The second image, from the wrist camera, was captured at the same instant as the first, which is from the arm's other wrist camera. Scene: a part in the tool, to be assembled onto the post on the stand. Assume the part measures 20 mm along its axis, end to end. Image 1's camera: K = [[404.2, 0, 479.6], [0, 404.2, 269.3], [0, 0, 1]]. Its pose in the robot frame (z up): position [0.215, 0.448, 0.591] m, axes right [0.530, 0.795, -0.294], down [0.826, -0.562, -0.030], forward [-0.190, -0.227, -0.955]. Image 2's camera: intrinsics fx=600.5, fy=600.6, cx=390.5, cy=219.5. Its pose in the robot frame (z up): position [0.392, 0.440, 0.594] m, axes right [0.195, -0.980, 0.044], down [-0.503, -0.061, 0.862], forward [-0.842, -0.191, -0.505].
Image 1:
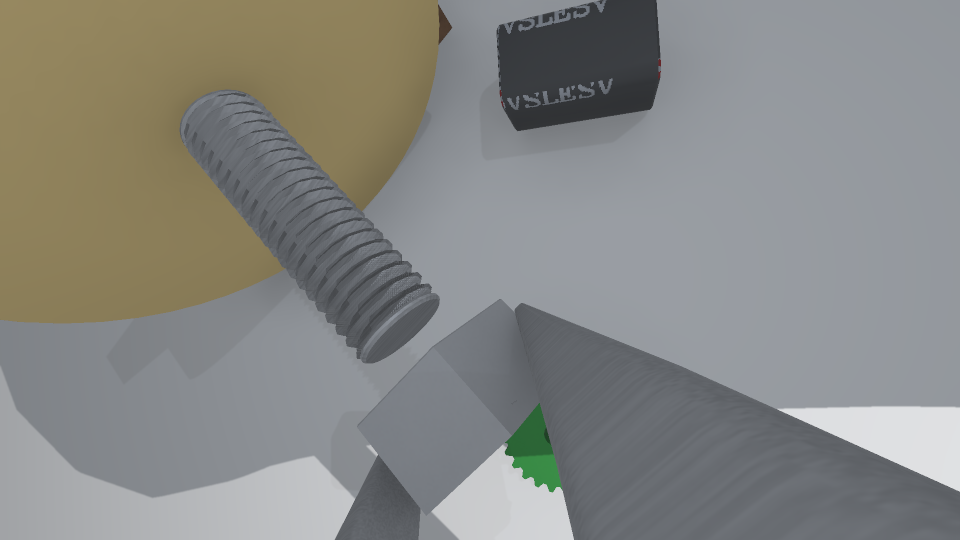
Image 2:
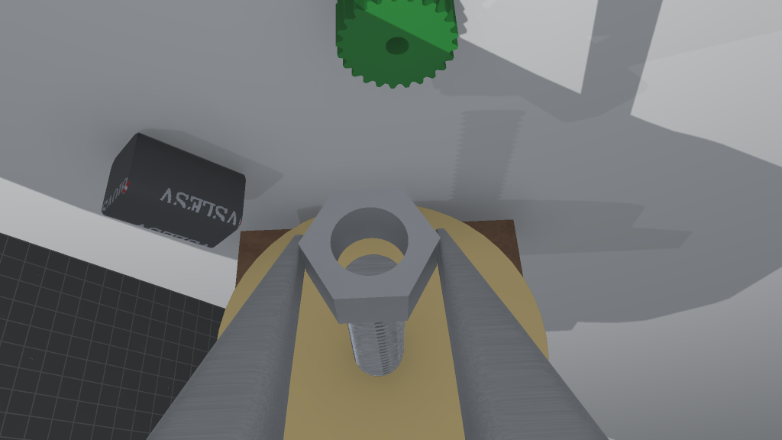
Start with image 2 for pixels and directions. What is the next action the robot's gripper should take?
It's lined up and straight, so slide it straight on.
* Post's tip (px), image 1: (404, 331)
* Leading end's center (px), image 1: (434, 366)
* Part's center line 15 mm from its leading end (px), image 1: (479, 416)
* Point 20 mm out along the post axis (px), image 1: (461, 396)
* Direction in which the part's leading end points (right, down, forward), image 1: [-0.68, -0.70, 0.22]
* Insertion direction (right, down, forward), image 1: [-0.68, -0.69, 0.23]
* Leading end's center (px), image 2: (371, 269)
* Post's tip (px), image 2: (372, 282)
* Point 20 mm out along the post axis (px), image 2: (370, 257)
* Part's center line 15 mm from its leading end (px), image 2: (370, 248)
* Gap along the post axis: 11 mm
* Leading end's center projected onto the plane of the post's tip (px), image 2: (372, 282)
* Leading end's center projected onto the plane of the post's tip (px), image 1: (404, 331)
